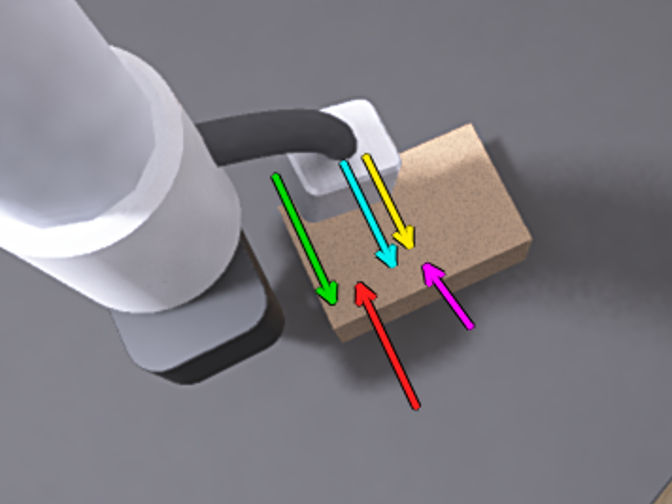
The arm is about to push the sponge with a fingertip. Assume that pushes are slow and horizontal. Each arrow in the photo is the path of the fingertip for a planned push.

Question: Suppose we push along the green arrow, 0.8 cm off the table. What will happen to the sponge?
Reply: It slides, and turns counterclockwise by about 40° (seen from above).
